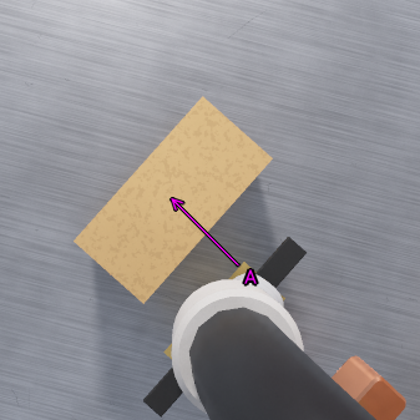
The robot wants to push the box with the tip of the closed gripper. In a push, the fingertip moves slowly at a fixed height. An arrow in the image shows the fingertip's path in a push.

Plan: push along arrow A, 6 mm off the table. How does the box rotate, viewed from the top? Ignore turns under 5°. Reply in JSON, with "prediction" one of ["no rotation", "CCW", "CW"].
{"prediction": "no rotation"}
